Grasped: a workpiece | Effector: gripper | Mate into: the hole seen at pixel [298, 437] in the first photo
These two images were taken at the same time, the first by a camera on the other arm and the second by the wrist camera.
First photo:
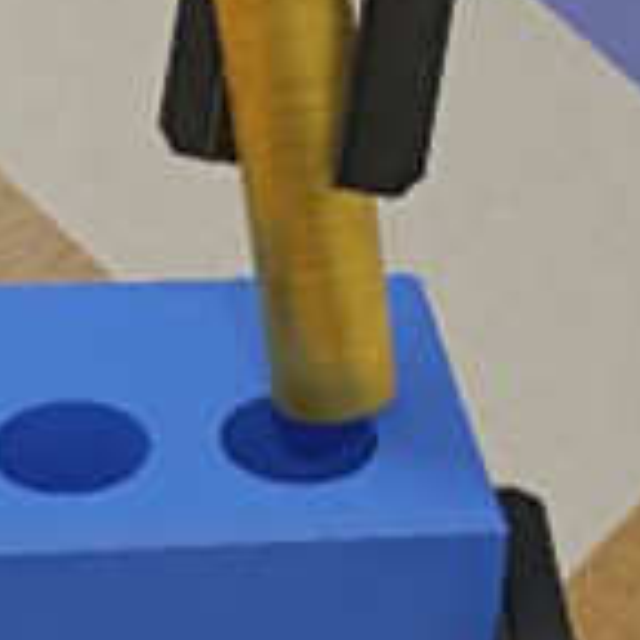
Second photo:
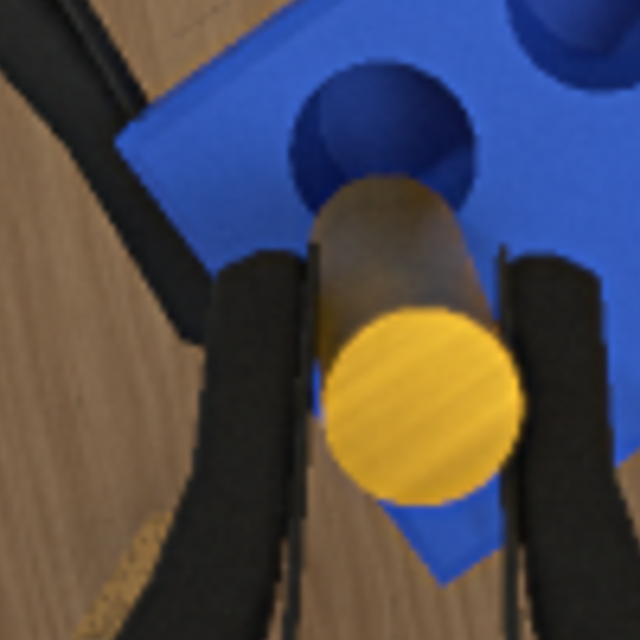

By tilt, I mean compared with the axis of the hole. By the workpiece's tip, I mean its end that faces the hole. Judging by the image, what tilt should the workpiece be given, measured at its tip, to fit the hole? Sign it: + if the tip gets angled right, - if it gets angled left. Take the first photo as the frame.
-9°
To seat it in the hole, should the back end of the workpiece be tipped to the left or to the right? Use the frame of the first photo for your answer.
right
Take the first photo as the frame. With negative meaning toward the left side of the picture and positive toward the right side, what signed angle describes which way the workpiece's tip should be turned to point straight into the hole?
-9°
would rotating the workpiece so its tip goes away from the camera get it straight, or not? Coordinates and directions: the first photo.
yes
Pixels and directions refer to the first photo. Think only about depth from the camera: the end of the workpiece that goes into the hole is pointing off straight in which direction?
Toward the camera
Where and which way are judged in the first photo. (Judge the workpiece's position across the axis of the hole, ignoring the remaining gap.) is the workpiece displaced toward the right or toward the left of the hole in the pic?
toward the right
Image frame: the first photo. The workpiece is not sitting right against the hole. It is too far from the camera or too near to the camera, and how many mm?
Too far from the camera, by 5.7 mm.
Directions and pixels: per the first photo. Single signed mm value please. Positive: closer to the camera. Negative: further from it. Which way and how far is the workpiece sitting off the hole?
-5.7
